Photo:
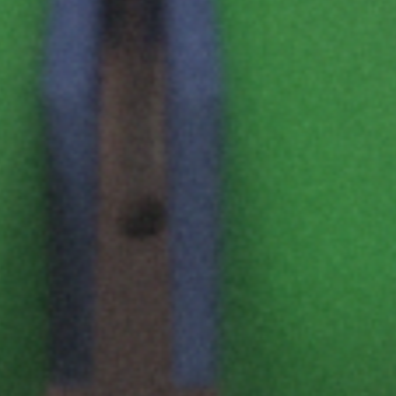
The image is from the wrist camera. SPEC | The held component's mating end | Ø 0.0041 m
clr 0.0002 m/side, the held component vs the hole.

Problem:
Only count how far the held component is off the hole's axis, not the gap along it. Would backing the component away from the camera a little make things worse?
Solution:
No

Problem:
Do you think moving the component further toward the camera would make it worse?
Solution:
Yes

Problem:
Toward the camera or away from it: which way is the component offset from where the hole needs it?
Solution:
Toward

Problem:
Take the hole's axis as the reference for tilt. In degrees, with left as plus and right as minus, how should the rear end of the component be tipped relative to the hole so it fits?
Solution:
+6°

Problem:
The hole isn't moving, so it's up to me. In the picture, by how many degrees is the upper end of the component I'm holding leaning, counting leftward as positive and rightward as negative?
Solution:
-6°
